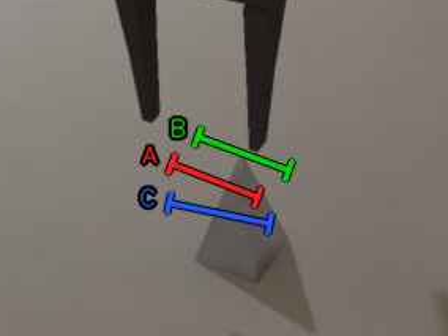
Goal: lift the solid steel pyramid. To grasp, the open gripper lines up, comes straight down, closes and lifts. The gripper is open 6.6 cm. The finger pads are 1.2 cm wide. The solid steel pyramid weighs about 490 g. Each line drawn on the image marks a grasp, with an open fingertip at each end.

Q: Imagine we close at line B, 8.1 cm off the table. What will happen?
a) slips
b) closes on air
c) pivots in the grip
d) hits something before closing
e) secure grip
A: b
